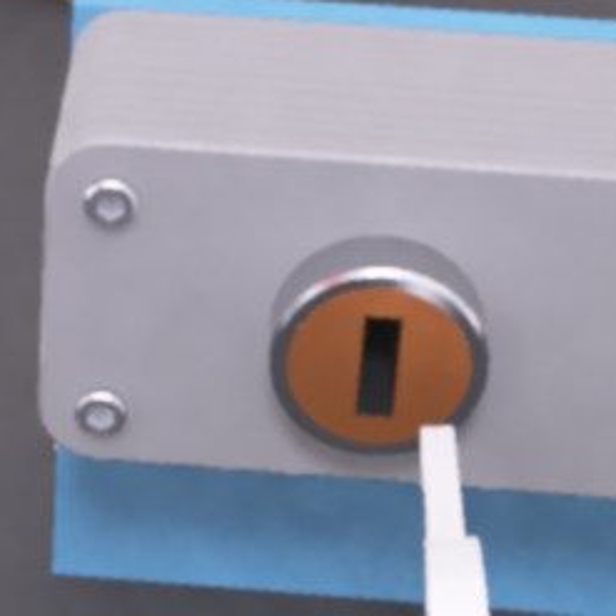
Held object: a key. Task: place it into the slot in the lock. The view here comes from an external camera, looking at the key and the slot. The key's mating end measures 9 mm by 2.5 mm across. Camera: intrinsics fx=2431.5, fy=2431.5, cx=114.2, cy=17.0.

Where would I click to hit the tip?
[437, 455]
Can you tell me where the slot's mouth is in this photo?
[378, 366]
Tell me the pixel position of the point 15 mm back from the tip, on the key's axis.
[447, 566]
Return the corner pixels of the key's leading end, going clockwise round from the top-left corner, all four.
[420, 441], [452, 440], [453, 469], [422, 470]
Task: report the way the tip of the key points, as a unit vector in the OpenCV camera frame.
[0.07, -0.38, 0.92]
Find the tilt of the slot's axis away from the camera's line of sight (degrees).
33°
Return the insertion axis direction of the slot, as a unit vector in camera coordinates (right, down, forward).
[0.07, -0.42, 0.91]
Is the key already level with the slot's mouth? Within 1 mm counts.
no
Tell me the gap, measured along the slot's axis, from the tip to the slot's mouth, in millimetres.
7.2 mm
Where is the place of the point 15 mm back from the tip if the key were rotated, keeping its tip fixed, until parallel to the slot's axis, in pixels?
[446, 573]
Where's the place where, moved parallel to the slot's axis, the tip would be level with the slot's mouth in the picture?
[433, 404]
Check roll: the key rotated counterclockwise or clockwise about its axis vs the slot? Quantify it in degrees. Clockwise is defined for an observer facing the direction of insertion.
counterclockwise, 8°
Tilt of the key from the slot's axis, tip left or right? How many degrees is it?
0°
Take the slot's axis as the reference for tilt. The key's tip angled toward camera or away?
away
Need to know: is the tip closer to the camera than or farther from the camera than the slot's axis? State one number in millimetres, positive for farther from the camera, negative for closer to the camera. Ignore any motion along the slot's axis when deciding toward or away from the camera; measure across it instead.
3.9
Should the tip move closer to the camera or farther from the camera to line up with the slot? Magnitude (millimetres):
closer, 3.9 mm
